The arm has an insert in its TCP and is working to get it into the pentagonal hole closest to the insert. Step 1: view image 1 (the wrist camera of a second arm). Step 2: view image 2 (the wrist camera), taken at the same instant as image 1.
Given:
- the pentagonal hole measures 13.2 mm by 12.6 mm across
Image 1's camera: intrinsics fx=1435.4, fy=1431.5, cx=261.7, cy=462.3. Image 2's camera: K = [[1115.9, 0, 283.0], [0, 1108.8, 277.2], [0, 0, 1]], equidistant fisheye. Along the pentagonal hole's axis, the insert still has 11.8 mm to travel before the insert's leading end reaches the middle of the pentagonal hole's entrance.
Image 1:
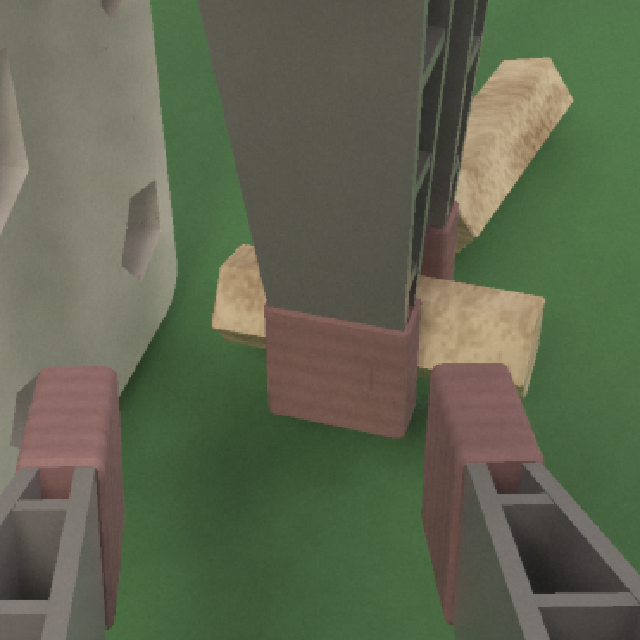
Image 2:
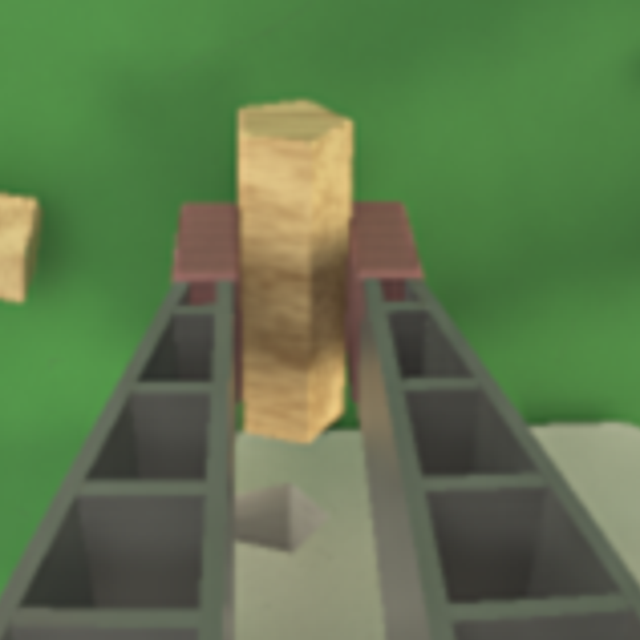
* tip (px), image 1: [228, 293]
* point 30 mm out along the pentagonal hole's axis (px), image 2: [273, 314]
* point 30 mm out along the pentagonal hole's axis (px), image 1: [373, 272]
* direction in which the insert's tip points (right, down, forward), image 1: [-0.95, -0.20, 0.24]
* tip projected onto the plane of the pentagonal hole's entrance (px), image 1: [141, 277]
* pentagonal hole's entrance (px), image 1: [142, 231]
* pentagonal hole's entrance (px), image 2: [274, 517]
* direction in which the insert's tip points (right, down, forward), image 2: [0.00, 0.86, 0.50]

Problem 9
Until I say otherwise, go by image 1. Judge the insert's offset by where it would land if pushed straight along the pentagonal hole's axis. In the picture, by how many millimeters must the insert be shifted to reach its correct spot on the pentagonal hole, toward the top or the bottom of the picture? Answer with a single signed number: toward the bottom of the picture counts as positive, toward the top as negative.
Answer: -6 mm
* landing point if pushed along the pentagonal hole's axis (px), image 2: [288, 485]

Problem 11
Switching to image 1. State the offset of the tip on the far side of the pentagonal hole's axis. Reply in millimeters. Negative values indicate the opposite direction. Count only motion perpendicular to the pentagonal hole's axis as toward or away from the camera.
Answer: 2

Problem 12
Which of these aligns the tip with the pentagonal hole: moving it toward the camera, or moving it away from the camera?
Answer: toward
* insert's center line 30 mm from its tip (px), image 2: [289, 193]
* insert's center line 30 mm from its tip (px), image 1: [463, 337]
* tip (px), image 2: [288, 413]

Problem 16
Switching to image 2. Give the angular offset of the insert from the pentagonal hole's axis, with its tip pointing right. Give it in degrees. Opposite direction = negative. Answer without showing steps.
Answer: 0.0
